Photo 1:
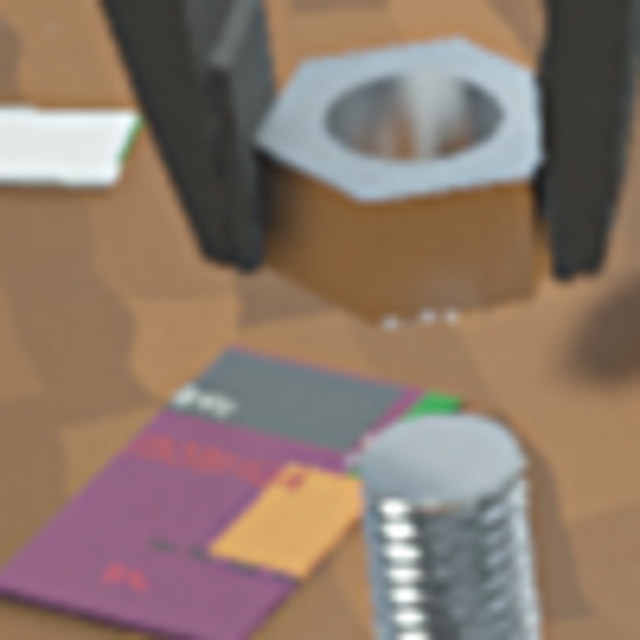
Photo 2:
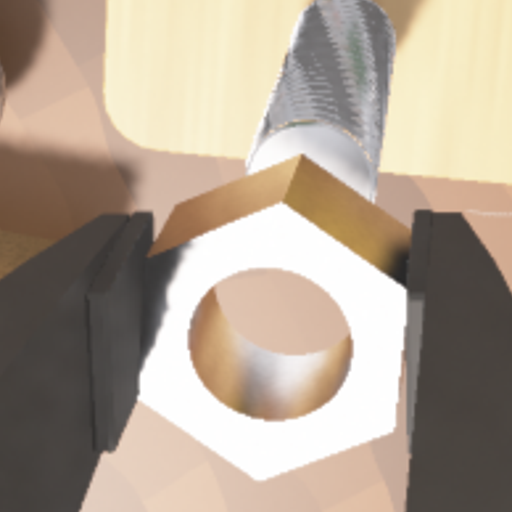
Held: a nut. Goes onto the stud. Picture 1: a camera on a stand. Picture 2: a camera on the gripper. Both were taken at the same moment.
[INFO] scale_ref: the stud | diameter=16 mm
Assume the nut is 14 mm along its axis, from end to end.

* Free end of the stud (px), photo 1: (438,456)
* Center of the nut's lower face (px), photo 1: (420,244)
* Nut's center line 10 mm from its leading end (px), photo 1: (415,151)
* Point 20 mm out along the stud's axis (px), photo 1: (419,278)
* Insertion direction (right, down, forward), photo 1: [0.04, 0.82, 0.57]
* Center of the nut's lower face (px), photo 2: (291,283)
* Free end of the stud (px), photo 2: (309,183)
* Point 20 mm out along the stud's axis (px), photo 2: (291,255)
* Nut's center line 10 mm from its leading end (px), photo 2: (276,327)
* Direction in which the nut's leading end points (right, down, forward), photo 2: [0.08, -0.23, 0.97]
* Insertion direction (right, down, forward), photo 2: [0.04, -0.23, 0.97]
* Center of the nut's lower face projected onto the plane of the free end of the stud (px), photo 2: (311,201)
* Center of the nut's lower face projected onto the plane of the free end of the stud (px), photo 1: (441,443)

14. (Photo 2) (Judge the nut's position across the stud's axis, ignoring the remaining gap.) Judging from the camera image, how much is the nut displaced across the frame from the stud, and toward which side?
0.7 mm toward the right

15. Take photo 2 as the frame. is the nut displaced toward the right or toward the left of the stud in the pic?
toward the right

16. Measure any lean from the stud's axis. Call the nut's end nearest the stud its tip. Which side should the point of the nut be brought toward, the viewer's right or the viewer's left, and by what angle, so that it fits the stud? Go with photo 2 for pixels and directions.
The viewer's left, 3°

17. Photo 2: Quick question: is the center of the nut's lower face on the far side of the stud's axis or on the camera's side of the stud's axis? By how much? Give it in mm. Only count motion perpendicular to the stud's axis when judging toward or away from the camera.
Far side, 2.1 mm

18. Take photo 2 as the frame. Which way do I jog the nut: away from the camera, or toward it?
toward

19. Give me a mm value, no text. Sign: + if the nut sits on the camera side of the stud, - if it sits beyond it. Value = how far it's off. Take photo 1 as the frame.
-2.2

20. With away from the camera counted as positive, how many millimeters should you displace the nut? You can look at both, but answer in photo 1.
-2.2 mm

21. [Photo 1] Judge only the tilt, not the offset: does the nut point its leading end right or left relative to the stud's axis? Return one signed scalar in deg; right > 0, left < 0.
-2
